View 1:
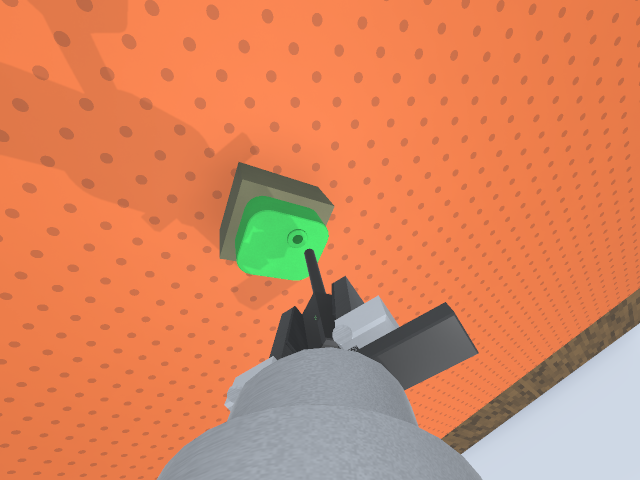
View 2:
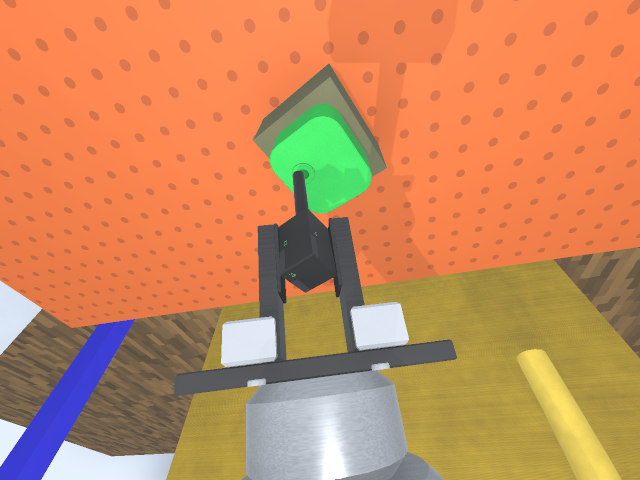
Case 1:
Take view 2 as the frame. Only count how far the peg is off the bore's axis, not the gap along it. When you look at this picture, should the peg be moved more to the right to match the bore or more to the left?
right

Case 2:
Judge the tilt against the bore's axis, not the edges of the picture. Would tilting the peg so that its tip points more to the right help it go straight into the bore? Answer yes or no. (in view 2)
yes

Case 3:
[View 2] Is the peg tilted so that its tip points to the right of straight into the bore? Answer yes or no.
no

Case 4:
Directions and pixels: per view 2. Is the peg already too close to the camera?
Yes

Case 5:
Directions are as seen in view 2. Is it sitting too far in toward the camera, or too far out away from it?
Too far in toward the camera

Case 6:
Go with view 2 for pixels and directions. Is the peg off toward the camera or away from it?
toward
